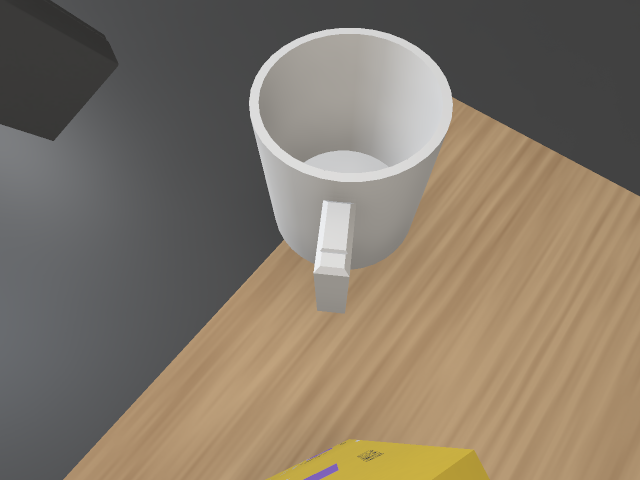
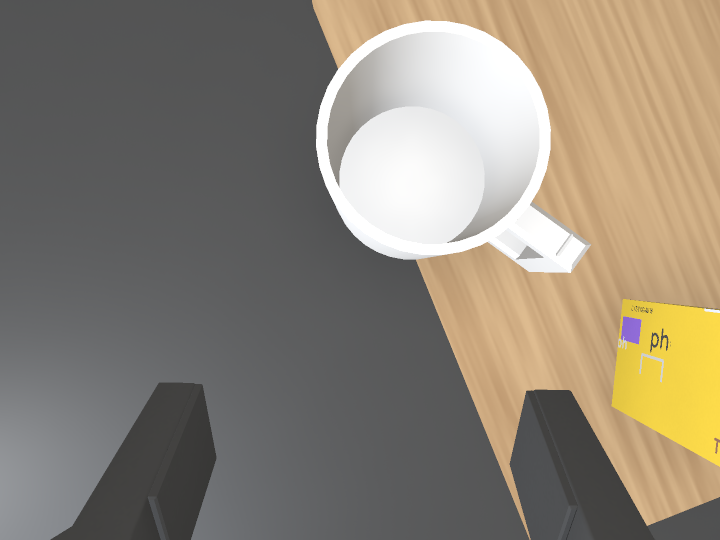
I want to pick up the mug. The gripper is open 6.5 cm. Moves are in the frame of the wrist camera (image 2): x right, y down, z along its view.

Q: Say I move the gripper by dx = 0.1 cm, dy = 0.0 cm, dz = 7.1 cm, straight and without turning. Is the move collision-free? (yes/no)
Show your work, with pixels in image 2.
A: Path of the gripper's tip: [363, 425] to [364, 363]
Height above the table: 13.3 cm to 6.2 cm
Nothing is in the way.
Answer: yes
